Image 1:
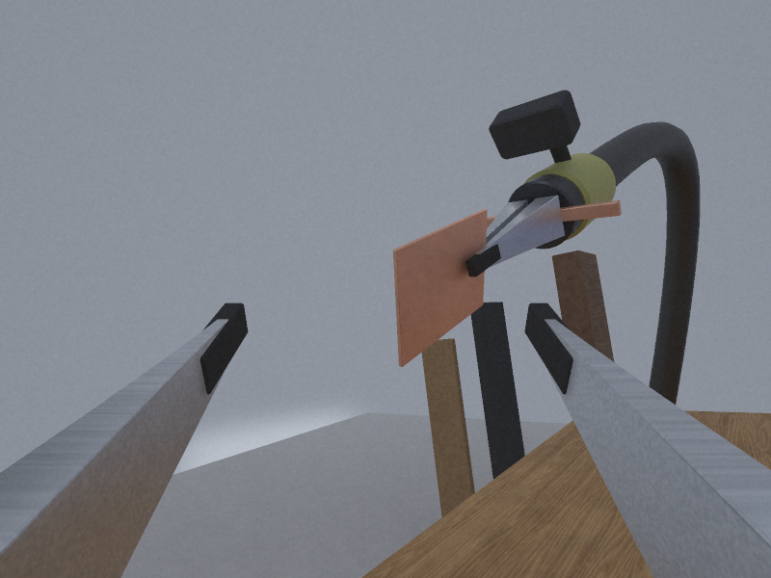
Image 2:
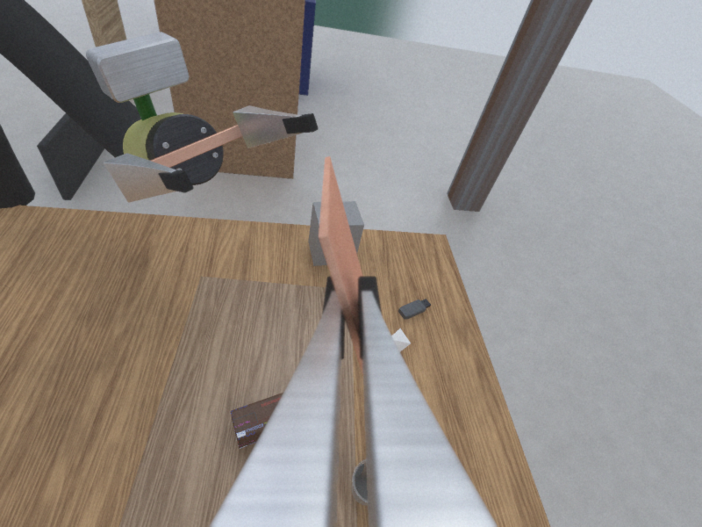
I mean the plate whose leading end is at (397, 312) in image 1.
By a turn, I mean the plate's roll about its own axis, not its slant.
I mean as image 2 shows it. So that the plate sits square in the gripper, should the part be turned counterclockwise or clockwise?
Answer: clockwise
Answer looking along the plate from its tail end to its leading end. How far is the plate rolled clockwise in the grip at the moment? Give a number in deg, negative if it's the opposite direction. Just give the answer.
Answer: -14
